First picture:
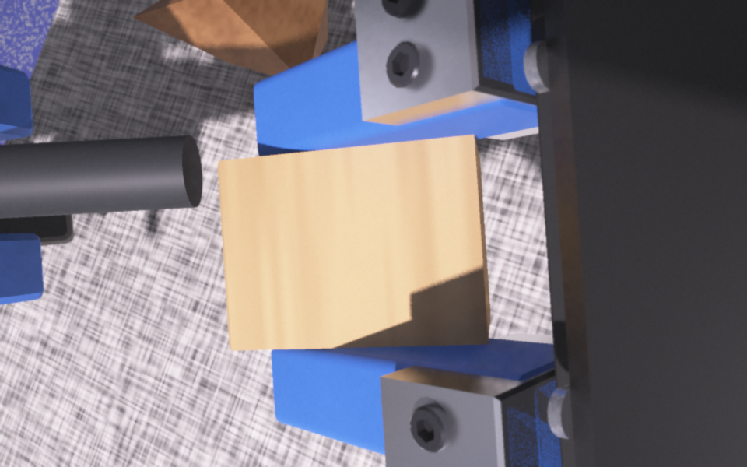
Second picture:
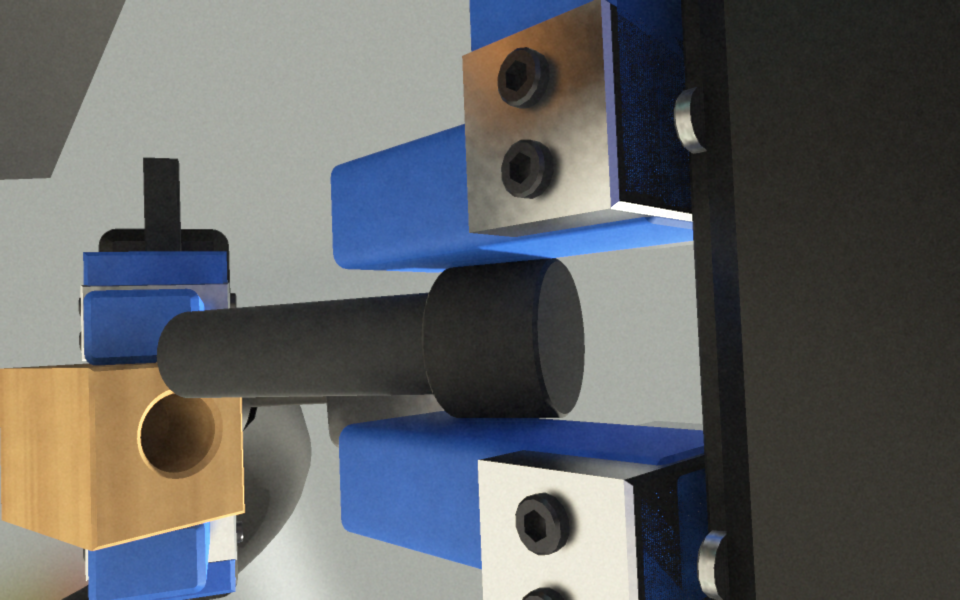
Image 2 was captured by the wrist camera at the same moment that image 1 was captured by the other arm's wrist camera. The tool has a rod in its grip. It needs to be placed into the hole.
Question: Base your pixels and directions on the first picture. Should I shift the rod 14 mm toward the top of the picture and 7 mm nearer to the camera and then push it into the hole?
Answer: No. That move goes the wrong way. Tilt the rod's tail end 14° further from the camera, pivoting on its tip. Shift the rod 14 mm toward the bottom of the picture and 7 mm nearer to the camera. Then slide it straight in.
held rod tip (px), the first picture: [193, 171]
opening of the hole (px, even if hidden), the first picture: [254, 239]
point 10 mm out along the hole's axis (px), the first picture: [203, 243]
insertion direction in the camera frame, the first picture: [0.97, -0.07, -0.21]
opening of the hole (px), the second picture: [182, 432]
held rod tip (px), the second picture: [191, 354]
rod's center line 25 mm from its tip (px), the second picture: [317, 348]
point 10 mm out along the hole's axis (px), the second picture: [212, 435]
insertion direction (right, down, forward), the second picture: [-0.78, 0.06, 0.62]
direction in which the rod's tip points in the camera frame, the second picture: [-0.91, 0.07, 0.41]
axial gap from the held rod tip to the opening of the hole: 15 mm
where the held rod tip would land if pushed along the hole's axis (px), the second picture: [147, 355]
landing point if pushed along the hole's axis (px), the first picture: [263, 164]
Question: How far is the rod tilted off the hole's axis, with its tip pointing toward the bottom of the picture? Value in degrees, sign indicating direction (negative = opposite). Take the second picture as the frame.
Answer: 2
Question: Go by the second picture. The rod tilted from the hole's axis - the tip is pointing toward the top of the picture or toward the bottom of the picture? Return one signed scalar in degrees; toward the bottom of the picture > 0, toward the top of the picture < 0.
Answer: 2
